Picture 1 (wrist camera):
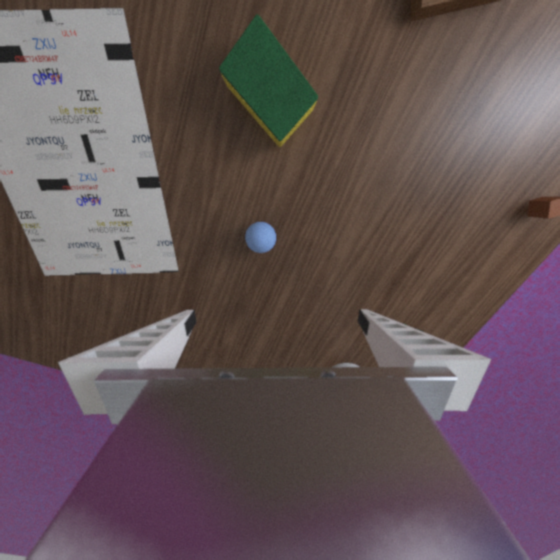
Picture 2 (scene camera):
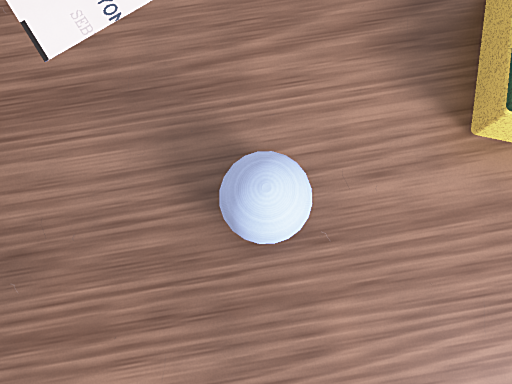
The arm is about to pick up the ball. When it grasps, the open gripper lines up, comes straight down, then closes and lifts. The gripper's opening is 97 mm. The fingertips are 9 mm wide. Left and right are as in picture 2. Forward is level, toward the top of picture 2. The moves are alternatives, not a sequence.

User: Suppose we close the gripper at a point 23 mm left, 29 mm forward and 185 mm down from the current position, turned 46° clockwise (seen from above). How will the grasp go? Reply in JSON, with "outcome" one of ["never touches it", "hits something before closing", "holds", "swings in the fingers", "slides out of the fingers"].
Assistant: {"outcome": "slides out of the fingers"}

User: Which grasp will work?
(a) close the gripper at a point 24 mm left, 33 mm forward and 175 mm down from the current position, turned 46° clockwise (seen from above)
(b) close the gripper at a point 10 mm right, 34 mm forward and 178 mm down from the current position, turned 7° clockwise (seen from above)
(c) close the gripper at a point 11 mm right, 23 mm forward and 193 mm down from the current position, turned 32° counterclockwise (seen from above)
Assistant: (c)

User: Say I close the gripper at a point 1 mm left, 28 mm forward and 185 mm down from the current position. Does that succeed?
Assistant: Yes

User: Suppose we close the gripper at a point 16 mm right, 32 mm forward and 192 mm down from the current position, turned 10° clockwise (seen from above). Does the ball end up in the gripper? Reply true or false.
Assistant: false

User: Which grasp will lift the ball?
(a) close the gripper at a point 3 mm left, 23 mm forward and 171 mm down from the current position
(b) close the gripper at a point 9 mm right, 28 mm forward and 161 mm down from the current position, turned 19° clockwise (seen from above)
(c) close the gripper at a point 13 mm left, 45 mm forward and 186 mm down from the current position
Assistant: (c)
